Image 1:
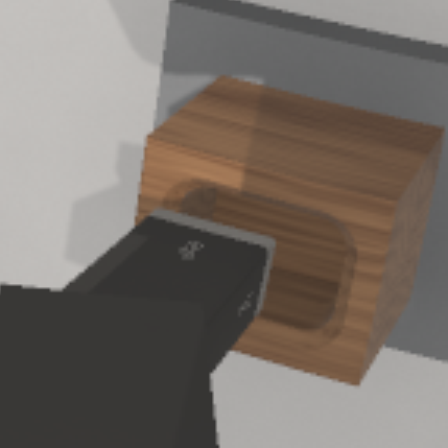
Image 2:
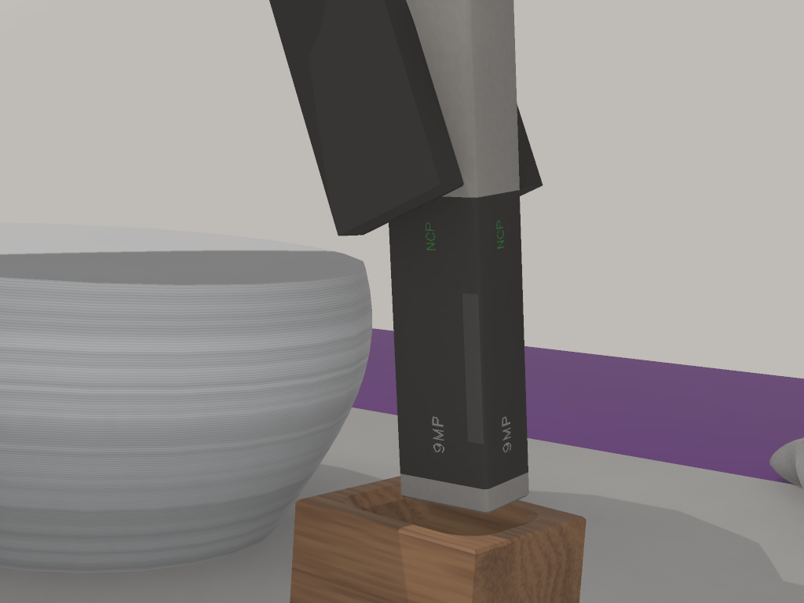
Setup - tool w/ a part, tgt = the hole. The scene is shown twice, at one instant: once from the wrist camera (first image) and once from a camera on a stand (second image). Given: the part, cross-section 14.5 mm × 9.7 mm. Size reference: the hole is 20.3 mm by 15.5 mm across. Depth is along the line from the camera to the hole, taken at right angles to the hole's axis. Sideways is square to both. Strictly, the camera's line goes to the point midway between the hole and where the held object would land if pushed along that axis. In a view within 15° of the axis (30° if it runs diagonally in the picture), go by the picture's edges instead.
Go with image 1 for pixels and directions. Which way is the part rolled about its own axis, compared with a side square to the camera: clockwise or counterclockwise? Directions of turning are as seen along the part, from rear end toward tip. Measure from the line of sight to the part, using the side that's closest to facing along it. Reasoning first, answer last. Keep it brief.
Across its tip, its midline runs from (148, 242) to (269, 275)
Square to the camera, that would run from (160, 218) to (256, 299)
So it's rolled about 28° counterclockwise
Final answer: Counterclockwise

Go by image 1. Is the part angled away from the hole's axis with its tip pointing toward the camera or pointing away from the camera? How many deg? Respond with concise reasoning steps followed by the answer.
If it were straight, the part would be seen about 34° from end-on
It's seen about 28° from end-on
Its rear end leans 34 - 28 = 6° toward the camera, so its tip points away from the camera
Final answer: 6 deg away

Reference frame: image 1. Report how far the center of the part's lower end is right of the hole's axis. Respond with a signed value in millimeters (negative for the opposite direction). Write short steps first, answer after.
Tip at (208, 259), hole at (251, 266)
Gap along the axis ≈ 2.7 mm
Pushed straight in, it lands at (217, 249)
Its miss has a component of 36.2 px left
Scale that way ≈ 8.56 px/mm
Offset = 36.2 / 8.56 = 4.2 mm
Final answer: -4.2

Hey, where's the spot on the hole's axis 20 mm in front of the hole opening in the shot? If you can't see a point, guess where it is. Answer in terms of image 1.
(181, 345)

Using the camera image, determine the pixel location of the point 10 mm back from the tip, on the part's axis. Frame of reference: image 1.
(179, 290)

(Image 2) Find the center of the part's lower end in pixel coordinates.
(464, 496)

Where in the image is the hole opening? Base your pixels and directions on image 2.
(441, 507)

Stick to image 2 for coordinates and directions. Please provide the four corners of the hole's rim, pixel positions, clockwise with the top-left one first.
(346, 501), (418, 483), (536, 514), (467, 535)

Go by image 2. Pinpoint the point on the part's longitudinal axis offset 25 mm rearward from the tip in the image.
(457, 309)

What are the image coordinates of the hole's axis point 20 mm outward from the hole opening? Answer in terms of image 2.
(451, 361)

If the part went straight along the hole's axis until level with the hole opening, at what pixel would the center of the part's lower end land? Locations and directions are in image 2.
(463, 516)
